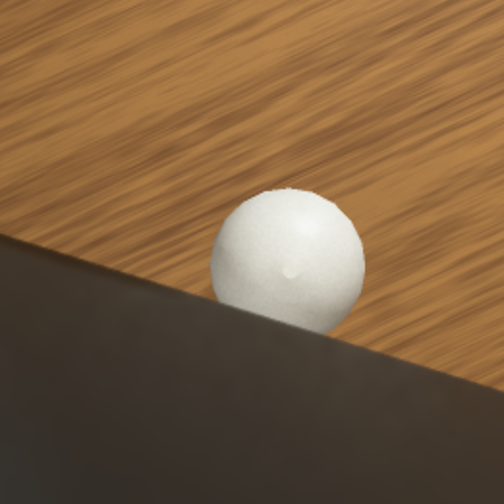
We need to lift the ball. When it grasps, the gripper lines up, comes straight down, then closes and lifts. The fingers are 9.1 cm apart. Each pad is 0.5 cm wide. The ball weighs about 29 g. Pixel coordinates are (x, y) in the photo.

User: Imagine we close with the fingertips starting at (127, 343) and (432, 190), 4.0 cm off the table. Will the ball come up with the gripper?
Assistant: No
